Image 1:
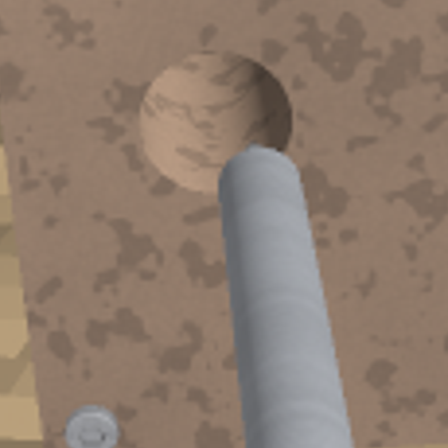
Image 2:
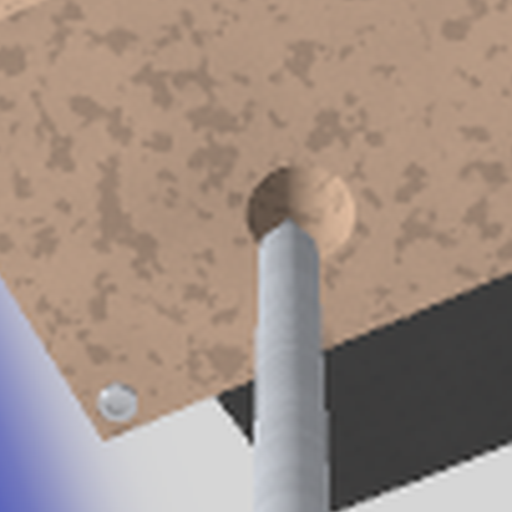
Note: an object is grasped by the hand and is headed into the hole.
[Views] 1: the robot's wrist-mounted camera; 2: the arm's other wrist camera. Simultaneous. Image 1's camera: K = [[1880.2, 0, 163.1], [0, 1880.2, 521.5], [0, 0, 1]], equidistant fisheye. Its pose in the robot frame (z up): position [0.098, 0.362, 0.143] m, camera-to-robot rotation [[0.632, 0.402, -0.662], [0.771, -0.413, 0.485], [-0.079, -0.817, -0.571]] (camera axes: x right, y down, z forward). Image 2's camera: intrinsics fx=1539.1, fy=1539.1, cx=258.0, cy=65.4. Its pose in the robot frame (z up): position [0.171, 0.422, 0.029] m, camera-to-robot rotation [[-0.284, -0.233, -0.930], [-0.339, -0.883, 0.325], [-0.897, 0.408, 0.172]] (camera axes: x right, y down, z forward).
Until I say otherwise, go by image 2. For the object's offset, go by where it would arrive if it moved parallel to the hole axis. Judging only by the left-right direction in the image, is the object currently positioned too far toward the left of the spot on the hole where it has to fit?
Yes
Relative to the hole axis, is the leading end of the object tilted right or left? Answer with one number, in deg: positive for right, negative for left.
0.0
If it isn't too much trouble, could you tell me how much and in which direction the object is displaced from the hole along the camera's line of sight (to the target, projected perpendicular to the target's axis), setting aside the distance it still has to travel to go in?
2.8 mm toward the camera
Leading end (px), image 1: (252, 145)
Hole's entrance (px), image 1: (215, 123)
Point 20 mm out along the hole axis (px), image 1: (226, 209)
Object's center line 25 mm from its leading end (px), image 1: (271, 263)
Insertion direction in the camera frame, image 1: [-0.02, -0.57, 0.82]
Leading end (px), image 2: (288, 219)
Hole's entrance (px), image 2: (300, 214)
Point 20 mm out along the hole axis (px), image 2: (302, 285)
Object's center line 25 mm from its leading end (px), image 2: (289, 314)
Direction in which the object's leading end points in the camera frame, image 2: [0.01, -0.36, 0.93]
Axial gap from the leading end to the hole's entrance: 7.1 mm
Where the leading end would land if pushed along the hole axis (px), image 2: (288, 196)
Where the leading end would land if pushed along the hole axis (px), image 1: (248, 117)
